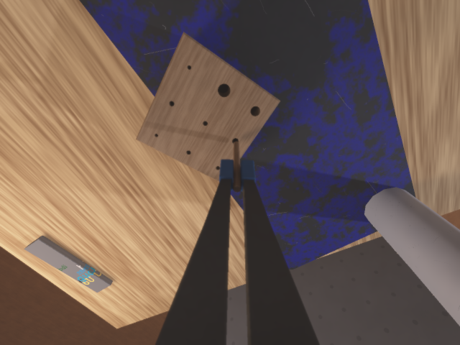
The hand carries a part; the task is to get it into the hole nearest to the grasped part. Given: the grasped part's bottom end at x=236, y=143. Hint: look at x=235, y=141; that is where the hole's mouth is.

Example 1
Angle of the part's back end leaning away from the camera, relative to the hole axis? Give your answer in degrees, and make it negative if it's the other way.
+3

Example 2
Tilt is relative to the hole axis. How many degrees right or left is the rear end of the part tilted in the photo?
6° left.

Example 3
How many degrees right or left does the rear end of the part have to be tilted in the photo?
6° right.

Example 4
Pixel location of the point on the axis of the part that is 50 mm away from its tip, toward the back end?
x=236, y=171

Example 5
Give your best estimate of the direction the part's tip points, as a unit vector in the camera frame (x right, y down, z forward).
[0.02, -0.52, 0.85]

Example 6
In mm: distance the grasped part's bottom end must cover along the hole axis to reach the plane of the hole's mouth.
Can't tell exactly from this far: roughly 0 to 8 mm. A closer look would help.

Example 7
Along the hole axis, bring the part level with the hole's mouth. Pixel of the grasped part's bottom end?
x=235, y=142
